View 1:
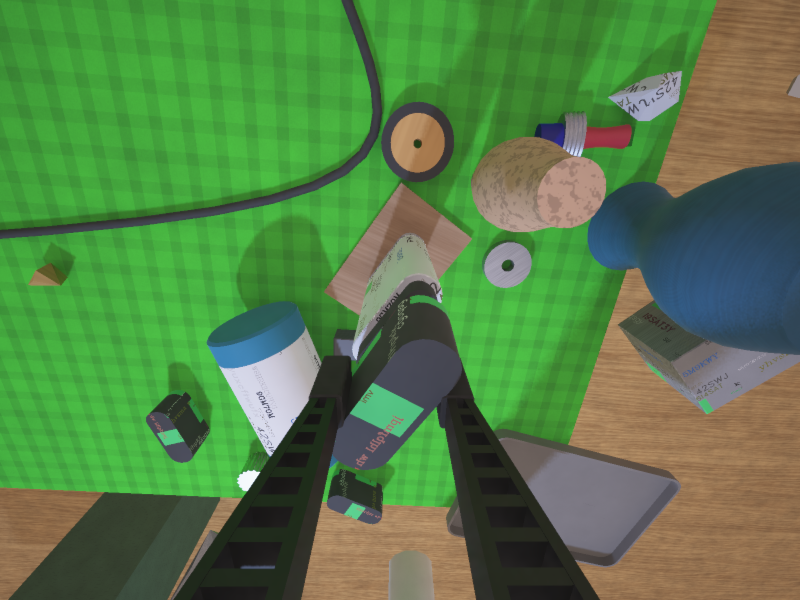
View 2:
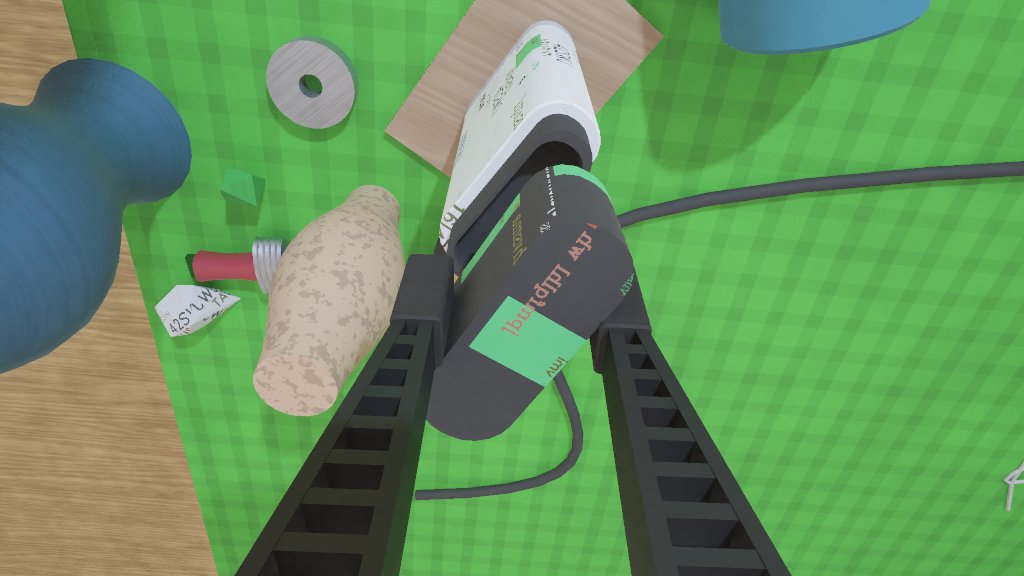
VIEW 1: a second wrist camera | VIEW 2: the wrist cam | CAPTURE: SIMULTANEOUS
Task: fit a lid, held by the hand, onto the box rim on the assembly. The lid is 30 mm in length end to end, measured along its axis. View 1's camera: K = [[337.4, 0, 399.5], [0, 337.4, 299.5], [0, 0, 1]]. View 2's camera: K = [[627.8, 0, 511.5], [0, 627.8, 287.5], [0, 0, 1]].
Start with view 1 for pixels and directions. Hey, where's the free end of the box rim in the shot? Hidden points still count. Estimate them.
[396, 336]

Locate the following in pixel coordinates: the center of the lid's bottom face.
[394, 355]

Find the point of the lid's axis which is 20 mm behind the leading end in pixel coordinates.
[392, 389]

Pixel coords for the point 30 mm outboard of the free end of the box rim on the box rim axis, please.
[396, 373]

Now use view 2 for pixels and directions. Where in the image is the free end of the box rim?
[515, 212]

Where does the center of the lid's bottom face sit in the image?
[517, 268]

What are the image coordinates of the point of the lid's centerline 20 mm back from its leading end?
[518, 314]

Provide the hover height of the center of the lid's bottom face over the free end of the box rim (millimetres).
22.6

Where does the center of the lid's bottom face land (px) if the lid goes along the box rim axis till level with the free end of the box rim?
[518, 224]

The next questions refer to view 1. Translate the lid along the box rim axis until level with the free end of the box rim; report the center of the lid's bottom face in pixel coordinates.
[394, 329]

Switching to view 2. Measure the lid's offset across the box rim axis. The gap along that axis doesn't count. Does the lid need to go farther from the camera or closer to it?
Closer to the camera, by 3.5 mm.

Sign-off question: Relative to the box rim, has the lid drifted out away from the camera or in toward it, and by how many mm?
Out away from the camera, 3.5 mm

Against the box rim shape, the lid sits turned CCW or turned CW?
CCW

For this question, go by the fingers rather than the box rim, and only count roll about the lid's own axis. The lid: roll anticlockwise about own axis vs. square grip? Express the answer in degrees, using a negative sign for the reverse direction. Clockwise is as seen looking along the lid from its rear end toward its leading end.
-31

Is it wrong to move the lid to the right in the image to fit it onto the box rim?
Yes

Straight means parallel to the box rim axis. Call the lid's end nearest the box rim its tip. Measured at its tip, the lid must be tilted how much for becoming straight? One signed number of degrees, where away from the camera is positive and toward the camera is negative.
-3°

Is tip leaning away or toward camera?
away
